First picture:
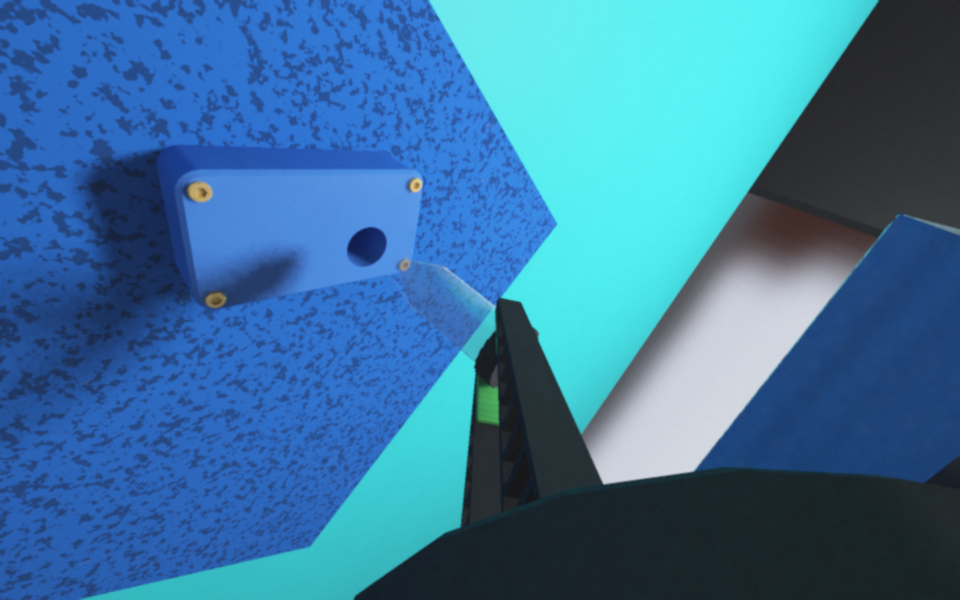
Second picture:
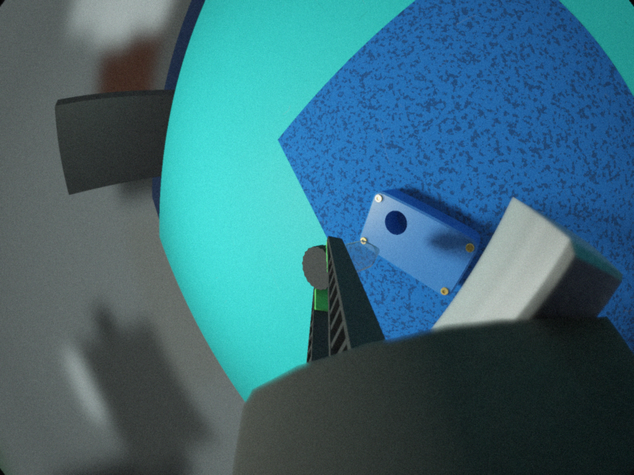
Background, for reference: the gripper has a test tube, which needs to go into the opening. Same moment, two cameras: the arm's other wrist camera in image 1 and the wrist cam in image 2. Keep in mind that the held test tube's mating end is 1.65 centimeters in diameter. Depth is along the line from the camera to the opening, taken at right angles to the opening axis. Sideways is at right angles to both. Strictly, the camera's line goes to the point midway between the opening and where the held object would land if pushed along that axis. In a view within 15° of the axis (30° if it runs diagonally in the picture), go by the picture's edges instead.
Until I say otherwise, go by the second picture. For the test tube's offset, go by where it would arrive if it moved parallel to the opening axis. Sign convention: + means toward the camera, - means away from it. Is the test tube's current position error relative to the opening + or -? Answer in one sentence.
The error is -.

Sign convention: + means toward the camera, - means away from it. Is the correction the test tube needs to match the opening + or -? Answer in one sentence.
The correction is +.

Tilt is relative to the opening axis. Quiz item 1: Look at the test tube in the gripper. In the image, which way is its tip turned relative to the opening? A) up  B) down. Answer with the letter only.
B

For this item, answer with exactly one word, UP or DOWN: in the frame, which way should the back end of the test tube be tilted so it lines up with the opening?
DOWN

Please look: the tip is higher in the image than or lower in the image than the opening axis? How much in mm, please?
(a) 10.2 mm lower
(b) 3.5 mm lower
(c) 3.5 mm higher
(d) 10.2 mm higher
a

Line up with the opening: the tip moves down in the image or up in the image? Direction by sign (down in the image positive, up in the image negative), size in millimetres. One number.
-10.2
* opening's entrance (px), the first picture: [367, 247]
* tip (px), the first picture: [401, 264]
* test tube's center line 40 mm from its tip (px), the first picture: [485, 333]
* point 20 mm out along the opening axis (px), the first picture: [394, 270]
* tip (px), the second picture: [376, 250]
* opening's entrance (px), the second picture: [395, 222]
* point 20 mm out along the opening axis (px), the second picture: [383, 228]
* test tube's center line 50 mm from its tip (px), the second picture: [319, 267]
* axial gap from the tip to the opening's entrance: 31.5 mm
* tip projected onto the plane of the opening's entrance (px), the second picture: [397, 238]
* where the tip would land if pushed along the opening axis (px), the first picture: [356, 226]

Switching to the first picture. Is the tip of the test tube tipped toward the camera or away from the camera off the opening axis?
toward
